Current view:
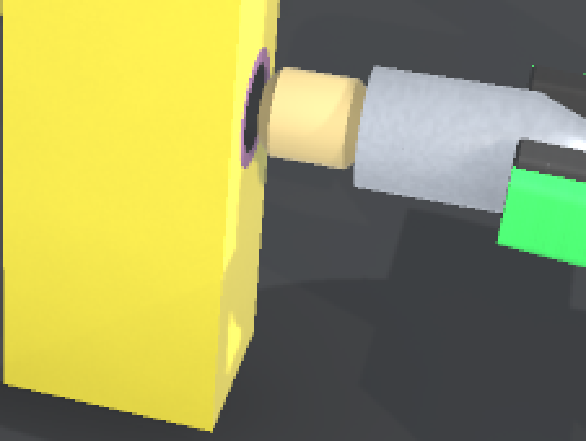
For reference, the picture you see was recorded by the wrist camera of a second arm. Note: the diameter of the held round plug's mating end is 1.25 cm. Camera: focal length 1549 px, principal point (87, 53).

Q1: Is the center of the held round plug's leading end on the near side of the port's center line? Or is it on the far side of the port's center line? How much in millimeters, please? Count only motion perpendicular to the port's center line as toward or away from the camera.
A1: 0 mm
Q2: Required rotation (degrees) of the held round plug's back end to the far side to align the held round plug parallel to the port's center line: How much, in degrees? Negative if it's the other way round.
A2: -0.3
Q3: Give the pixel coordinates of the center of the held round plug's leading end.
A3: (264, 109)
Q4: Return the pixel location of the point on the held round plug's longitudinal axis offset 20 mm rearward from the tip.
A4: (410, 133)
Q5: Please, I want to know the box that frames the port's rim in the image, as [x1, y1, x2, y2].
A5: [243, 62, 265, 152]
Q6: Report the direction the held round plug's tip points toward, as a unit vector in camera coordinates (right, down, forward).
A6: [-0.95, -0.15, 0.28]
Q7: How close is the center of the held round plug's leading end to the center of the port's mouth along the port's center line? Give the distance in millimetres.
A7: 1 mm
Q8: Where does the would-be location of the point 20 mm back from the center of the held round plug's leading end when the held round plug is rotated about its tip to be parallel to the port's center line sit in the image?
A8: (410, 134)
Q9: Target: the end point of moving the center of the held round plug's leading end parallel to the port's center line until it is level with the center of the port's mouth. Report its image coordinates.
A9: (254, 107)
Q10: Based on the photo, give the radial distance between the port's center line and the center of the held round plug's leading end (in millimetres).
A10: 0 mm
